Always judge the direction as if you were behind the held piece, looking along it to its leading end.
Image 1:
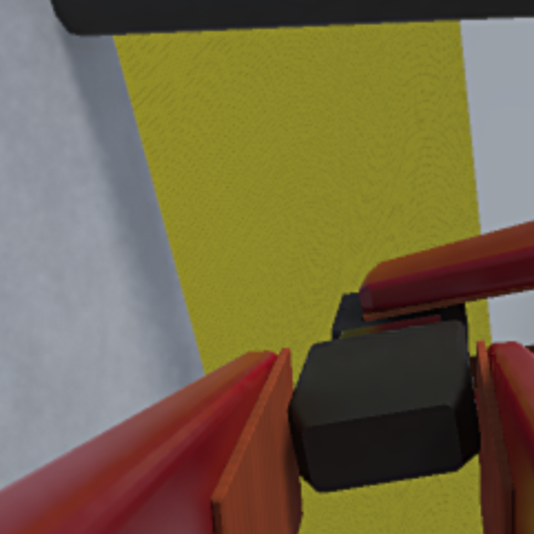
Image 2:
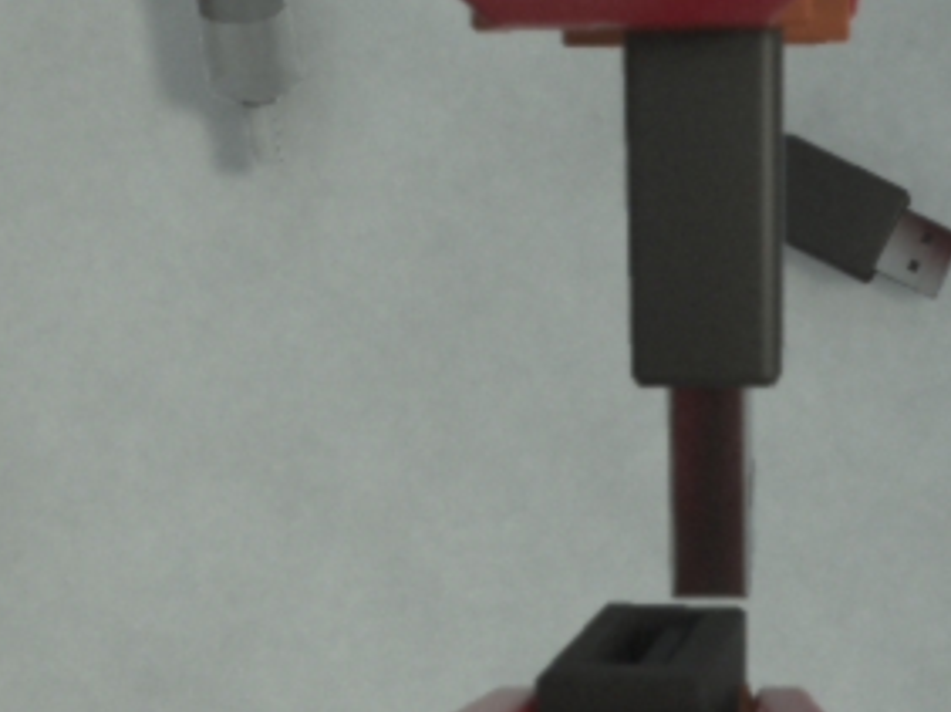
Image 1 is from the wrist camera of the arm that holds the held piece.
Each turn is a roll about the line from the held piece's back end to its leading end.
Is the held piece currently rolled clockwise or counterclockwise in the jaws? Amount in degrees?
Counterclockwise, 7°
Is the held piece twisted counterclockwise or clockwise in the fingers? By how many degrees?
Counterclockwise, 7°
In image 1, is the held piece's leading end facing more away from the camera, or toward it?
Away
